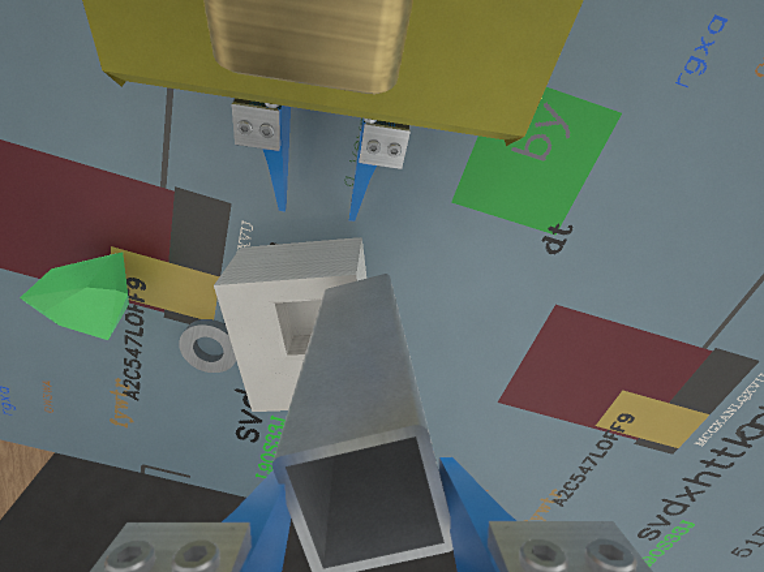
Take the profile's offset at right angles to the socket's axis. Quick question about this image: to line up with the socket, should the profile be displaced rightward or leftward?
It should be displaced leftward.
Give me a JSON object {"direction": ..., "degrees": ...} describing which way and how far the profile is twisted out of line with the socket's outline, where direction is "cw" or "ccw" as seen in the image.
{"direction": "ccw", "degrees": 9}
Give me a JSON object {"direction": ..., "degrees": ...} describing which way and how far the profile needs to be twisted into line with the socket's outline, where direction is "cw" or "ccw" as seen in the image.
{"direction": "cw", "degrees": 9}
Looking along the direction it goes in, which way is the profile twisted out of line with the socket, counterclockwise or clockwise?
It's twisted 9° counterclockwise out of line.
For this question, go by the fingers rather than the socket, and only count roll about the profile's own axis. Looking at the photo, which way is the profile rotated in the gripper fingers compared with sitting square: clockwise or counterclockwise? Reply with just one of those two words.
counterclockwise
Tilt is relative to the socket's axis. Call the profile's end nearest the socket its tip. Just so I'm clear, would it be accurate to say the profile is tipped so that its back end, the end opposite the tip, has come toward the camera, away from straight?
Yes
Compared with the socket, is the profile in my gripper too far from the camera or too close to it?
It's too close to the camera.
